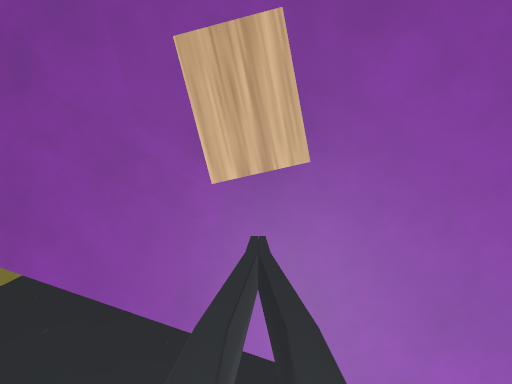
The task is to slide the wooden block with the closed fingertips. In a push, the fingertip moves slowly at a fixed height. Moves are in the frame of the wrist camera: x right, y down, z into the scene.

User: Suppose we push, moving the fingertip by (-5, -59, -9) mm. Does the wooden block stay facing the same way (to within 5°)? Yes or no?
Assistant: Yes
